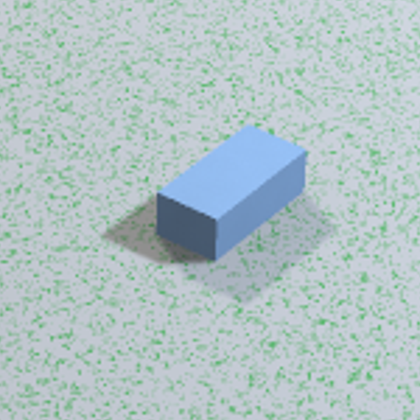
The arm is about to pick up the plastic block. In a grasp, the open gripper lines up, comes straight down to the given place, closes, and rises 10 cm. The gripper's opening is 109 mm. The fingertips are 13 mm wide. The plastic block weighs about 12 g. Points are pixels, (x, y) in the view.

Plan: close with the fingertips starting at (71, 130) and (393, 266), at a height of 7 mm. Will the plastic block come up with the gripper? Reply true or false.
true
